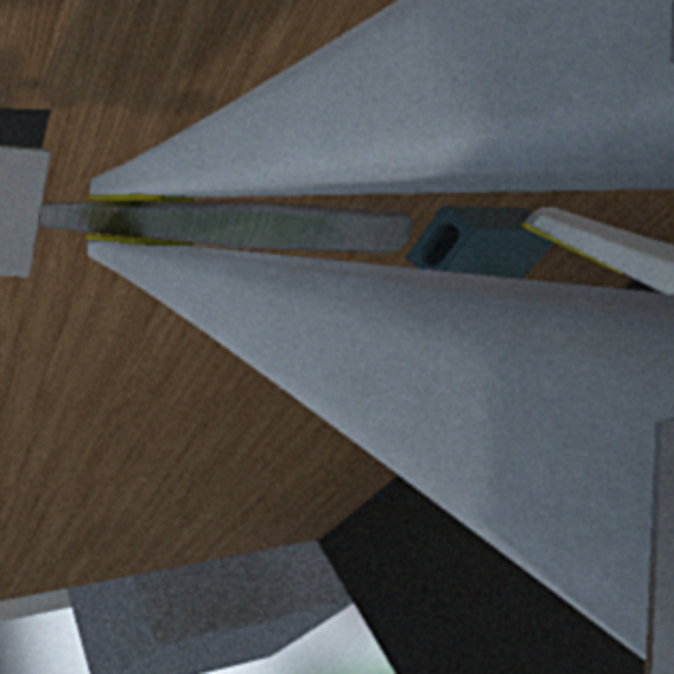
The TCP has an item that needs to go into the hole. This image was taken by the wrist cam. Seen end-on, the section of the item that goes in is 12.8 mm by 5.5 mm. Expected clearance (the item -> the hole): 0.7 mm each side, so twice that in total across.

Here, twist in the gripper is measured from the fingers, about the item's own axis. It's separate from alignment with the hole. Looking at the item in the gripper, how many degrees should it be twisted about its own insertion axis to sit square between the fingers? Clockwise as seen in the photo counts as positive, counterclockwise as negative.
-20°
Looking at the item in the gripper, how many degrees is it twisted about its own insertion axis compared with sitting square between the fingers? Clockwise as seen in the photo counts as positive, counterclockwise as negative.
20°
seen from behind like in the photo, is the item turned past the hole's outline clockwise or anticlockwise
anticlockwise
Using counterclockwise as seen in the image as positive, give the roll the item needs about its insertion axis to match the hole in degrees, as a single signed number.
-14
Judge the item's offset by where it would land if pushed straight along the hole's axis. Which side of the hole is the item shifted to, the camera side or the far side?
The camera side, 4.0 mm.
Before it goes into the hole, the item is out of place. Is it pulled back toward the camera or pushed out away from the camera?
Pulled back
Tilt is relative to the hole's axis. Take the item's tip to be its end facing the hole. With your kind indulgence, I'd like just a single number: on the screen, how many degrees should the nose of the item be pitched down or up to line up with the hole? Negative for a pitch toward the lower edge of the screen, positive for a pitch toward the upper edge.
+2°
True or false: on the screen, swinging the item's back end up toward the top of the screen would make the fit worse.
True
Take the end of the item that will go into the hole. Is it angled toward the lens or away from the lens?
Toward the lens
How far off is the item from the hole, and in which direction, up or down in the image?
3.6 mm up
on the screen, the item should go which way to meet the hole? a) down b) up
a
